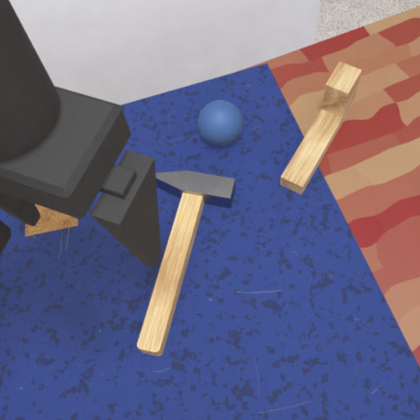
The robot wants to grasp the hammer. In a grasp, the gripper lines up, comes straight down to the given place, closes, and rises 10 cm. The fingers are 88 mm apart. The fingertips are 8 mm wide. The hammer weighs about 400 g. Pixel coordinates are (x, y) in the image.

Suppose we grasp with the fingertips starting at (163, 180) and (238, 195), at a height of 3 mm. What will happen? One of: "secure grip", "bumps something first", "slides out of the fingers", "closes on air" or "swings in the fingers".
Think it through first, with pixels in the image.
Way in: a finger hits the hammer at (159, 173).
Answer: bumps something first
